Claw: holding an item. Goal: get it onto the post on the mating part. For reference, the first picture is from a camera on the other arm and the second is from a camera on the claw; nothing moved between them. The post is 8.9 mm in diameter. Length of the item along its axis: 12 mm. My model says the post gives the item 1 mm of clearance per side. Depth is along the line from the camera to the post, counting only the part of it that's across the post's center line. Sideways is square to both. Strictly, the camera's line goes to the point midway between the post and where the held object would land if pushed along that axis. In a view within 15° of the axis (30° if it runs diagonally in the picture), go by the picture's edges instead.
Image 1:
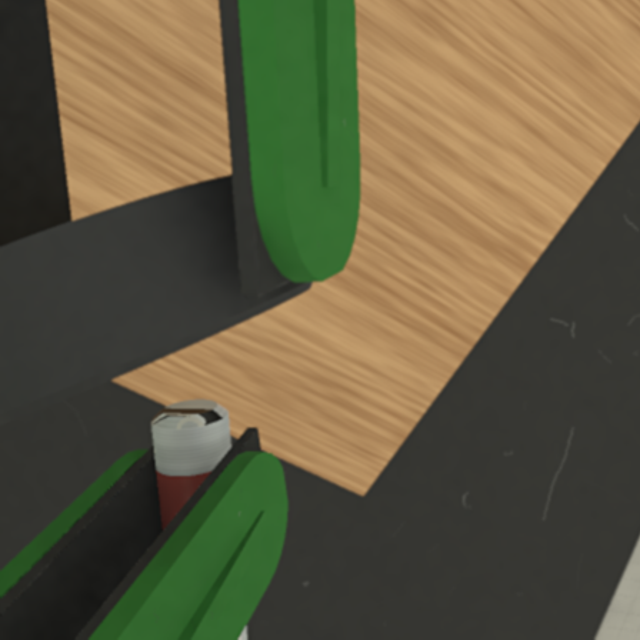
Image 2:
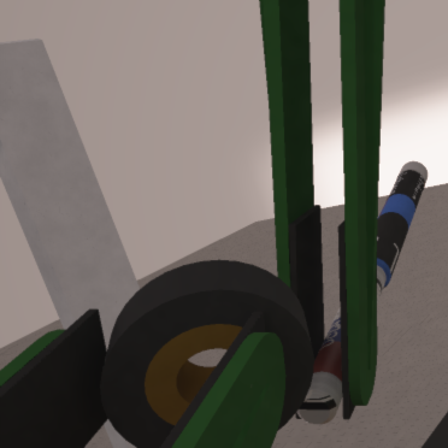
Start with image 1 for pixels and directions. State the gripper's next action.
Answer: Tilt the item's tail end 20 degrees right and 12 degrees toward the camera, pivoting on its leading end. Shift the item 3.0 mm right and 29.4 mm away from the camera. Then guide it straight on.

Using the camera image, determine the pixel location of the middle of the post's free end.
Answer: (189, 407)

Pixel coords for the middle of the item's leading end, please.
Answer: (152, 354)

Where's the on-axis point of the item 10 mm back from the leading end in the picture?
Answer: (100, 255)

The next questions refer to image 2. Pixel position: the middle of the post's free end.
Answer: (314, 411)

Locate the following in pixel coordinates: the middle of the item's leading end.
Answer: (213, 339)

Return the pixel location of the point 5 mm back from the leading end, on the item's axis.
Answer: (213, 355)

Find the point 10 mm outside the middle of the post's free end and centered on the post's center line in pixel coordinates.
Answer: (300, 444)

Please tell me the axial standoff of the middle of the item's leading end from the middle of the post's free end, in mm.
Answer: 15.2 mm

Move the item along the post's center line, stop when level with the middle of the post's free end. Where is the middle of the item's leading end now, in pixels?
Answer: (245, 296)

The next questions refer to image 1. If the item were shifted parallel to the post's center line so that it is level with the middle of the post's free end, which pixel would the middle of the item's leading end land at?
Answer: (168, 505)

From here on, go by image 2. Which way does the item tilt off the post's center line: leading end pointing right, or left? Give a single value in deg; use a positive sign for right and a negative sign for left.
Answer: -20
